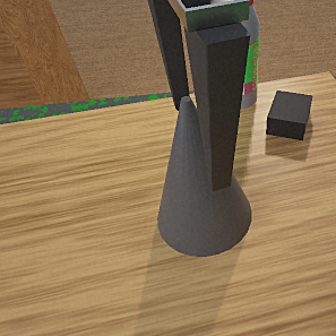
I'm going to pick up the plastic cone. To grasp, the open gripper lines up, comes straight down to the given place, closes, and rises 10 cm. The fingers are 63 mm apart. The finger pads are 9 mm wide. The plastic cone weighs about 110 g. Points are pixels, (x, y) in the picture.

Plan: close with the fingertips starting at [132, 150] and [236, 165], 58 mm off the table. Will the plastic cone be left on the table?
No
